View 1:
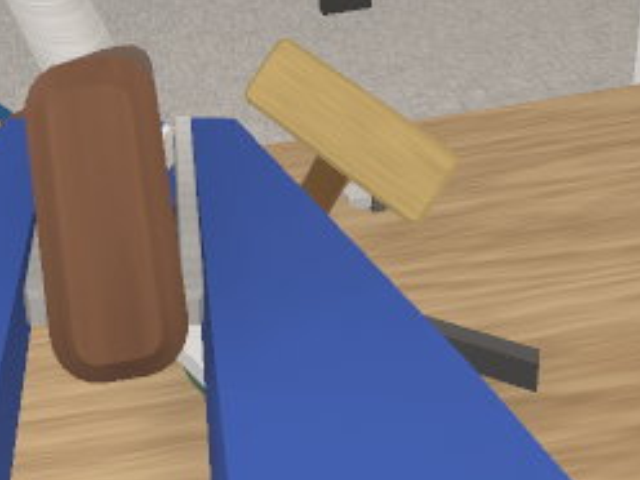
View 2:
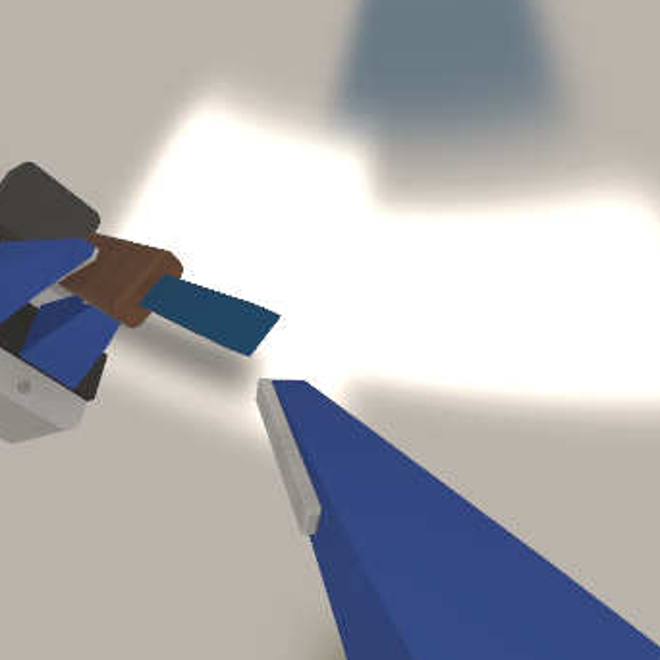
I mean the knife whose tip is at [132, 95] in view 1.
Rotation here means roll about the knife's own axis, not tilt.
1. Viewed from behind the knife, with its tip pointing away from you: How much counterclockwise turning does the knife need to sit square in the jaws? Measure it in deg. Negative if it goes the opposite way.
-8
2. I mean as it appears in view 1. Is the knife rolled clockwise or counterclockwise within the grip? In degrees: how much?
Counterclockwise, 8°
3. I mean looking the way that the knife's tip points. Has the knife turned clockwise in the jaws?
No
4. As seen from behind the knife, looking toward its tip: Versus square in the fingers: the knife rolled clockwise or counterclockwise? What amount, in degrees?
Counterclockwise, 8°
